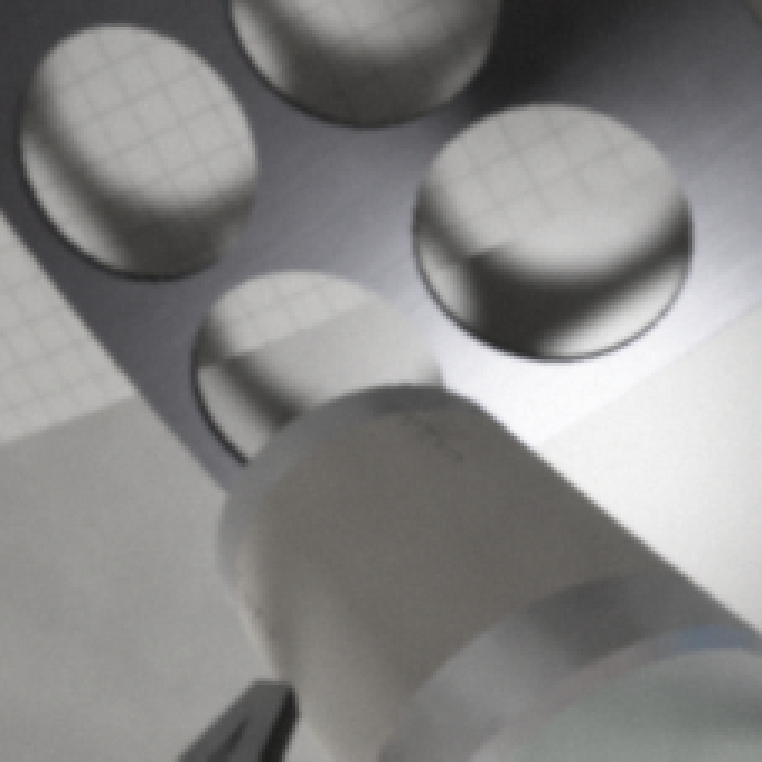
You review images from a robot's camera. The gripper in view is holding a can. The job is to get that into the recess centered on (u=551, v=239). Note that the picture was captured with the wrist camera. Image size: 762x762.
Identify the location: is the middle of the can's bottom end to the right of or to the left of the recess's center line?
left

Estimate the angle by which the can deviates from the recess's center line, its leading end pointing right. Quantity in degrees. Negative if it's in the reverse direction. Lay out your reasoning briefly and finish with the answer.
Leading end at (372, 521)
50 mm back along its center line: (535, 706)
If it were straight, that would be at (298, 719)
The difference has a component of 225.6 px right
At about 8.05 px/mm, that's 225.6 / 8.05 = 28.0 mm
Its tail end leans asin(28.0 / 50) = 34° that way, so its leading end points left
Answer: -34

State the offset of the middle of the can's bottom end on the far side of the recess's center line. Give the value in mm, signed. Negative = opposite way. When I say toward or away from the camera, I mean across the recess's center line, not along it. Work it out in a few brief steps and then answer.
Leading end at (372, 521), recess at (551, 239)
Gap along the axis ≈ 95.6 mm
Pushed straight in, it lands at (454, 298)
Its miss has a component of 83.0 px to the far side
Scale that way ≈ 4.01 px/mm
Offset = 83.0 / 4.01 = 20.7 mm
Answer: 20.7

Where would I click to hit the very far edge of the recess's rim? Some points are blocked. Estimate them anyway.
(516, 359)
